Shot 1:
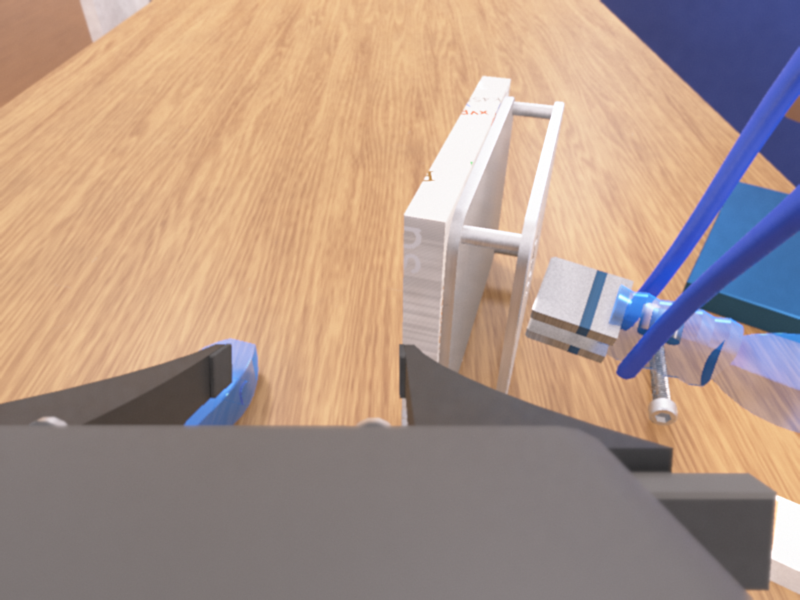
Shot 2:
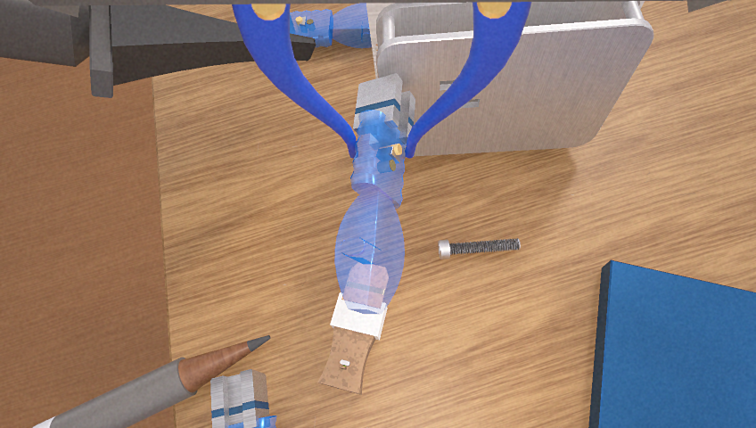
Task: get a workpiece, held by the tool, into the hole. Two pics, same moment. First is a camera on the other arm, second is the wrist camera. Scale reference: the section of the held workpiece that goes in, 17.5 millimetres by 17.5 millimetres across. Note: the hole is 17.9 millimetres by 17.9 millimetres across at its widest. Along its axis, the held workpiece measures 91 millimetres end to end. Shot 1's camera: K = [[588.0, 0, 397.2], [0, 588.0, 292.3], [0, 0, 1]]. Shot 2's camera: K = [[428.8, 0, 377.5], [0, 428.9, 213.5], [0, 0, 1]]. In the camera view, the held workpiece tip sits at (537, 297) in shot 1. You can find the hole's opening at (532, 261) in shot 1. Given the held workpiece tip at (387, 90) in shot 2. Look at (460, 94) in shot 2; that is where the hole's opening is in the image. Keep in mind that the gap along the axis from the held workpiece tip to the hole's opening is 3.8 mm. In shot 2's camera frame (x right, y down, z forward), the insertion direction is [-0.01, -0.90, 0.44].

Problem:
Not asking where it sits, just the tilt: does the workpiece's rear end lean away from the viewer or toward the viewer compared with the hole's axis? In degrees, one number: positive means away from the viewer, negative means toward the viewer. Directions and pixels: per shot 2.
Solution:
+4.9
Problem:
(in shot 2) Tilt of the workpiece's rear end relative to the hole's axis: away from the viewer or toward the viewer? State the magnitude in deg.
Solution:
4.9° away
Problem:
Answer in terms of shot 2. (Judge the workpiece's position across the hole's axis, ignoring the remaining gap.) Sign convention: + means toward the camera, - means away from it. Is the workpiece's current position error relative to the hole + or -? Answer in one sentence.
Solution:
The error is +.
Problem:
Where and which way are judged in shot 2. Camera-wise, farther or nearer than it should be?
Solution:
Nearer
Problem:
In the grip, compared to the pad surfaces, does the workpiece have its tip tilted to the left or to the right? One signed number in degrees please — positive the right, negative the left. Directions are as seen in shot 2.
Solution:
+5.4
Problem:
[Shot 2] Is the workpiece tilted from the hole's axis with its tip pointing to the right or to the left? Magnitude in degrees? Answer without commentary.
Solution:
6.5° right
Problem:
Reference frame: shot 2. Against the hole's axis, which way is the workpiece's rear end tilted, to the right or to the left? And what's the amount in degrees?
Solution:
6.5° left
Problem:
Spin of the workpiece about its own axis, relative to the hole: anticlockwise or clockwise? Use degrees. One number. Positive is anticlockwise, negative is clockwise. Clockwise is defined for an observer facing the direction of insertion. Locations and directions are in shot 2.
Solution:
+23.6
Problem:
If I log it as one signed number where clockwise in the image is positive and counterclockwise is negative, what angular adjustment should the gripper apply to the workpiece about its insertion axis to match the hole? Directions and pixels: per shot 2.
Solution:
23.6°
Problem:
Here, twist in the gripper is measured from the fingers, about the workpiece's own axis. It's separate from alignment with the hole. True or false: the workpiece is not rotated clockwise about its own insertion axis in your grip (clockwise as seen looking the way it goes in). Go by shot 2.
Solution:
True
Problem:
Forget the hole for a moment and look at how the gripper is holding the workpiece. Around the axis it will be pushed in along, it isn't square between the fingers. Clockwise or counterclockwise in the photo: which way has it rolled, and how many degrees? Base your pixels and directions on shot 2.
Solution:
counterclockwise, 28.5 degrees
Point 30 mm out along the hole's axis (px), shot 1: (627, 278)
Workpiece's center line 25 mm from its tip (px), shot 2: (382, 142)
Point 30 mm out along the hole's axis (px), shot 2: (466, 152)
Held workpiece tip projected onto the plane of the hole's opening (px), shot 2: (387, 83)
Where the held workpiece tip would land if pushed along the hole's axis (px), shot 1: (524, 294)
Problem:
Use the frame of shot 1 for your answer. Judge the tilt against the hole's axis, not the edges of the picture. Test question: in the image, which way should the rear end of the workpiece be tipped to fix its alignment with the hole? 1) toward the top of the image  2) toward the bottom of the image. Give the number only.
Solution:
1
